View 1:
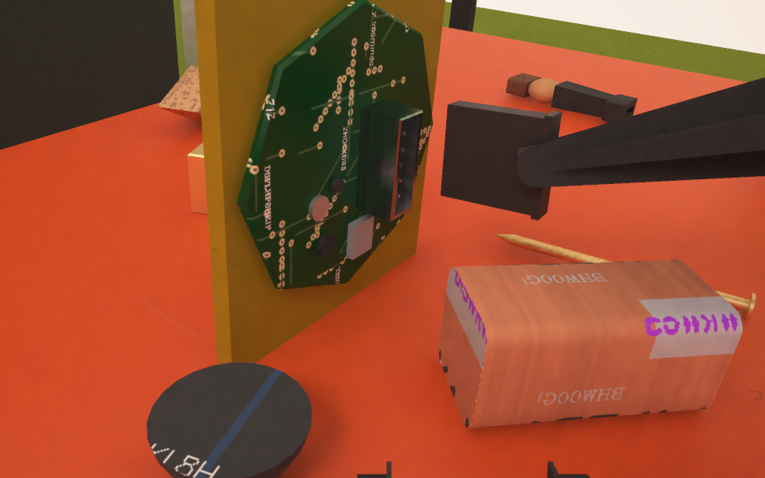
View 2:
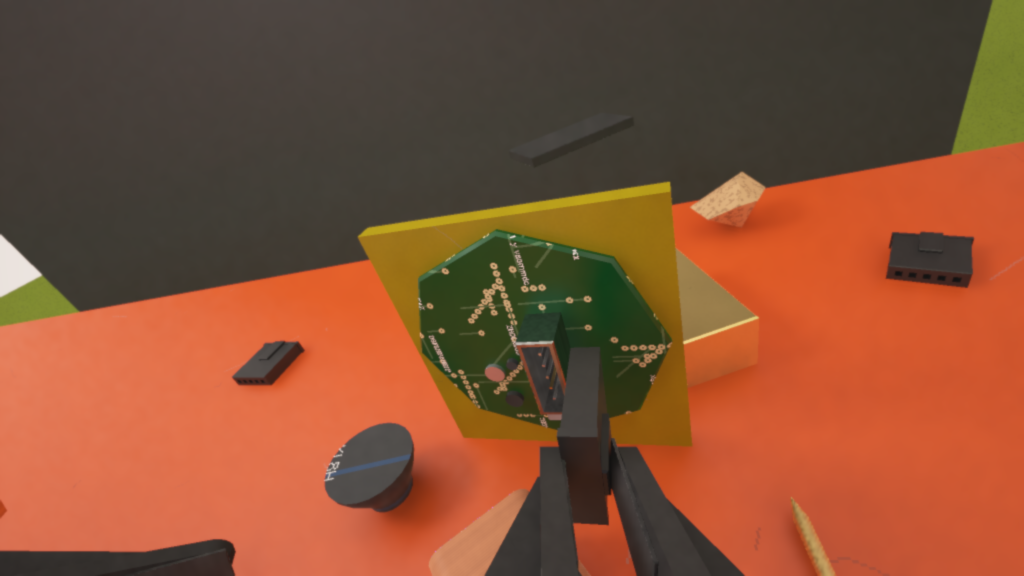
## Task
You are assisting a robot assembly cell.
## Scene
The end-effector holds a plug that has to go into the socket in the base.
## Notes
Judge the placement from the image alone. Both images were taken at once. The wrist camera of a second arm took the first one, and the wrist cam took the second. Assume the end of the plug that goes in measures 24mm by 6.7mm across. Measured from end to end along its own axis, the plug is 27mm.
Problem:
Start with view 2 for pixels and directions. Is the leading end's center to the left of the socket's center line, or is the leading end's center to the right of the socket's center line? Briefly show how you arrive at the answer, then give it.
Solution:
Leading end at (590, 386), socket at (546, 381)
Gap along the axis ≈ 4.3 mm
Pushed straight in, it lands at (592, 373)
Its miss has a component of 43.5 px right
Scale that way ≈ 3.92 px/mm
Offset = 43.5 / 3.92 = 11.1 mm
=> right
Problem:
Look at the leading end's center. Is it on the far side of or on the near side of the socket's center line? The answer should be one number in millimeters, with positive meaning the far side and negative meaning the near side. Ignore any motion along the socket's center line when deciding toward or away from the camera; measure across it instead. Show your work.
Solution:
View 2: leading end at (590, 386), socket at (546, 381)
View 1: leading end at (449, 148), socket at (407, 167)
Let g be the gap along the axis, d the offset away from view 2's camera, and s the offset to the right in view 2
s ≈ 11.1 mm
In view 2 it looks -1.8 mm out along the axis: 0.76 g + 0.65 d - 0.04 s = -1.8
In view 1 it looks -8.2 mm across the axis (down is positive): 0.99 d - 0.11 s = -8.2
Solving: g = 4.2 mm, d = -7.0 mm
=> -7.0
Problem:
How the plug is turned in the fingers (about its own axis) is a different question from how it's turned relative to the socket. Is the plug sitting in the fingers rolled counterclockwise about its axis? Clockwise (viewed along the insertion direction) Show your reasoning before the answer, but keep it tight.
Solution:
Across its leading end, its midline runs from (576, 386) to (604, 385)
Square in the fingers, that would run from (576, 384) to (604, 387)
So it's rolled about 10° counterclockwise
=> yes
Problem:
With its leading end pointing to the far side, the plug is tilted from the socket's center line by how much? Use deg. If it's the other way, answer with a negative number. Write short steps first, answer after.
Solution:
If it were straight, the plug would be seen about 49° from end-on
It's seen about 43° from end-on
Its rear end leans 49 - 43 = 6° to the near side, so its leading end points to the far side
=> 6
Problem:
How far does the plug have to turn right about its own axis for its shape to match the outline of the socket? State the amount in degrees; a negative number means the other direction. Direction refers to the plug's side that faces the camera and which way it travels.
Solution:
-4
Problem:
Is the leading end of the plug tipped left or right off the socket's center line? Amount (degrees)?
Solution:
left, 3°
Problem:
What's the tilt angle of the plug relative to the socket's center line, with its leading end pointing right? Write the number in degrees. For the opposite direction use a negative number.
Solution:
-3
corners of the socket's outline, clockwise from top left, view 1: (403, 123), (420, 116), (410, 207), (394, 216)
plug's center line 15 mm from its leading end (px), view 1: (503, 158)
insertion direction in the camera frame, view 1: [-0.81, -0.34, 0.48]
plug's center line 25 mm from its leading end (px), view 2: (584, 475)
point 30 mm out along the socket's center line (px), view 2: (518, 488)
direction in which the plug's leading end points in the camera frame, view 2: [0.17, -0.50, 0.85]
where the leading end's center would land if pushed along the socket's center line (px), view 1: (435, 144)
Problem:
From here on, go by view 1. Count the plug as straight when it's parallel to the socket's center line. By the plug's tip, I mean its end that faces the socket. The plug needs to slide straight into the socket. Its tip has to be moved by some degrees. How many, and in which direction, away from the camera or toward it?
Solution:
2 degrees, away from the camera.
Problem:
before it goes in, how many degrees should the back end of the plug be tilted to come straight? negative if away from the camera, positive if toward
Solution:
+2°
